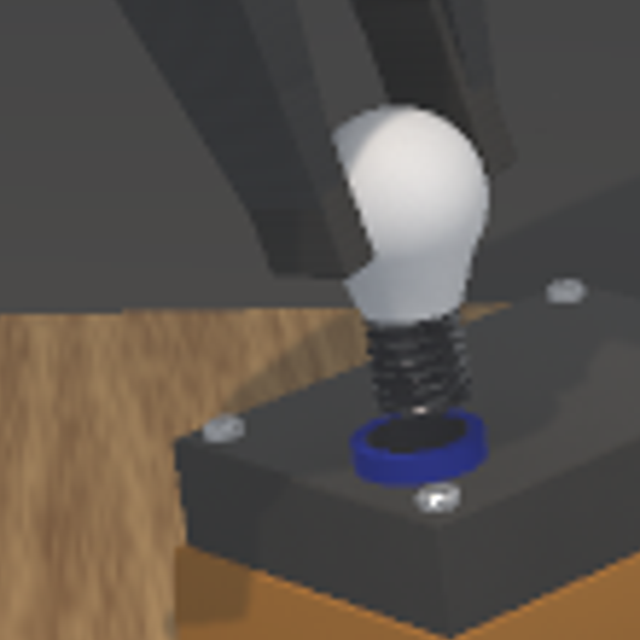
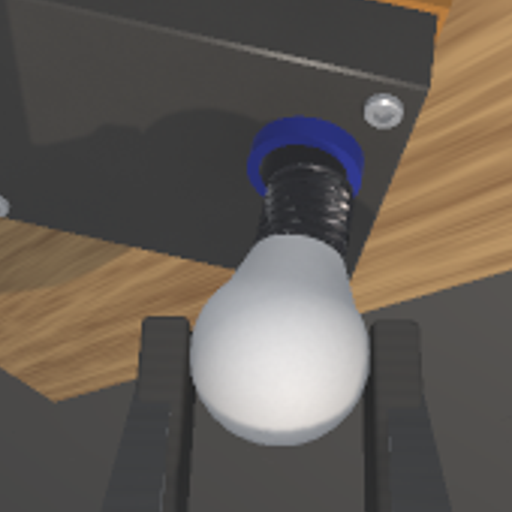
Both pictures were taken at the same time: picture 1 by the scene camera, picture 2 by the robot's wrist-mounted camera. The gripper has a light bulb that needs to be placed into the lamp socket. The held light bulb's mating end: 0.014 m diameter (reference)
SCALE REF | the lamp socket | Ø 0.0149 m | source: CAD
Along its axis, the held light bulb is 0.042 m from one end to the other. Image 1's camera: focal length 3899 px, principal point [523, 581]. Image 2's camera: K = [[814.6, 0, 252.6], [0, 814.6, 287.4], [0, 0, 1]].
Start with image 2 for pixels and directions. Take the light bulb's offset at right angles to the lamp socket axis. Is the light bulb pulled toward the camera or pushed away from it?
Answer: pulled

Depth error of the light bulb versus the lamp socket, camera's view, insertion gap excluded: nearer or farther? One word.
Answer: nearer

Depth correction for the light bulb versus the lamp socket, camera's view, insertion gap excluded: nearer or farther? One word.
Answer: farther

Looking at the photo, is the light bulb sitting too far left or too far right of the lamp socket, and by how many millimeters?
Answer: Too far right, 1.8 mm

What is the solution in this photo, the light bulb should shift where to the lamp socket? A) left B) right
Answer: A

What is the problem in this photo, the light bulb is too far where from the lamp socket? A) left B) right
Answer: B
